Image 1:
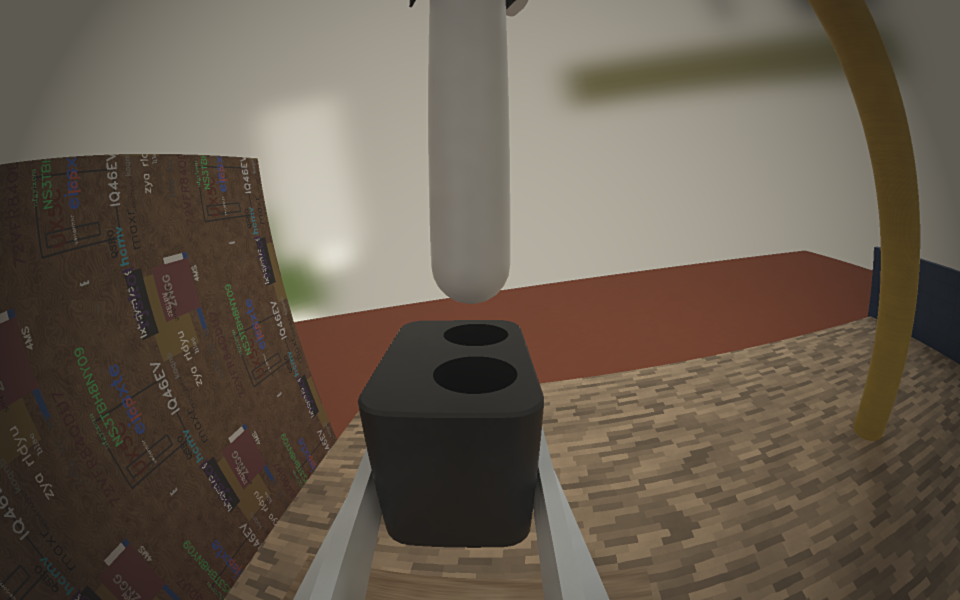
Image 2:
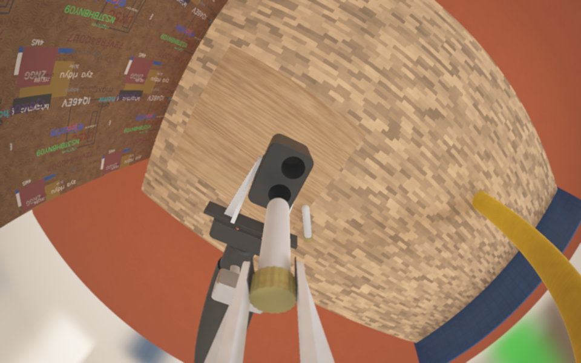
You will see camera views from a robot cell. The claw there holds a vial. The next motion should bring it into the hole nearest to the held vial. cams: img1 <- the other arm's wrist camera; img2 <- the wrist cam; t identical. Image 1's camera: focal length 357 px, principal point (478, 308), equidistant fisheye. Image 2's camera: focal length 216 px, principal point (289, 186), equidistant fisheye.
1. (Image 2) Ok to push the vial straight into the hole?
Yes. It's lined up and straight, so slide it straight in.
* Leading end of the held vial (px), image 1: (471, 301)
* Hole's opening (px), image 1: (475, 373)
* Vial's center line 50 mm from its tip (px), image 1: (468, 95)
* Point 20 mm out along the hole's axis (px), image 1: (474, 298)
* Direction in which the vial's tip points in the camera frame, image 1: [0.01, 0.96, 0.28]
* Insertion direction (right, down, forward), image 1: [0.01, 0.96, 0.27]
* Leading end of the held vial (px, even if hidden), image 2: (278, 203)
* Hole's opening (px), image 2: (279, 194)
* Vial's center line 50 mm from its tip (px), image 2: (276, 238)
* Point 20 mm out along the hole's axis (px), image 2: (279, 204)
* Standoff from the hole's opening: 19.2 mm
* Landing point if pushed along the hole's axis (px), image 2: (278, 194)
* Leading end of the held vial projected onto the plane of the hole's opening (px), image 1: (472, 373)
